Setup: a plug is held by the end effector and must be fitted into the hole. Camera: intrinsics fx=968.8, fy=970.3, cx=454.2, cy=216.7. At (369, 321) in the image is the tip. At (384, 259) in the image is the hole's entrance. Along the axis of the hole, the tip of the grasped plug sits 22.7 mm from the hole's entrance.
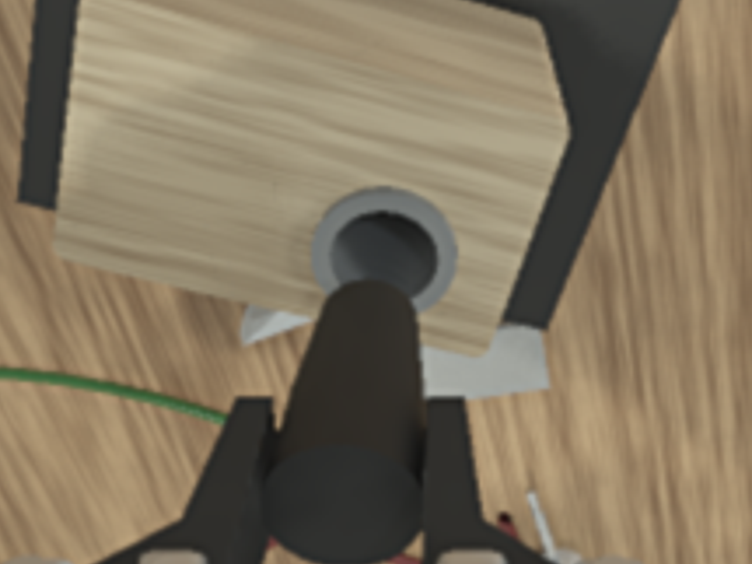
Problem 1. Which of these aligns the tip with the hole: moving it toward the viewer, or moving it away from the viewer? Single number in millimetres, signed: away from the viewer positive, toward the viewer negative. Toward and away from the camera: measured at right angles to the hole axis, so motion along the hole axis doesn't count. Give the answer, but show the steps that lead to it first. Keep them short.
Tip at (369, 321), hole at (384, 259)
Gap along the axis ≈ 22.7 mm
Pushed straight in, it lands at (378, 251)
Its miss has a component of 6.8 px toward the viewer
Scale that way ≈ 4.69 px/mm
Offset = 6.8 / 4.69 = 1.4 mm
Final answer: +1.4

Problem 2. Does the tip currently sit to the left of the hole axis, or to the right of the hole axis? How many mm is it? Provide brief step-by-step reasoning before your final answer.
Tip at (369, 321), hole at (384, 259)
Gap along the axis ≈ 22.7 mm
Pushed straight in, it lands at (378, 251)
Its miss has a component of 6.3 px to the left
Scale that way ≈ 5.44 px/mm
Offset = 6.3 / 5.44 = 1.2 mm
Final answer: left, 1.2 mm
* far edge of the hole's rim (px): (378, 304)
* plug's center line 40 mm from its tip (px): (344, 499)
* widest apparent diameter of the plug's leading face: 99 px
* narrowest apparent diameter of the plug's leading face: 82 px
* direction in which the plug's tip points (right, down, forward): [0.00, -0.47, 0.88]
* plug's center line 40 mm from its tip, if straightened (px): (344, 499)
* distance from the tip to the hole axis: 1.9 mm
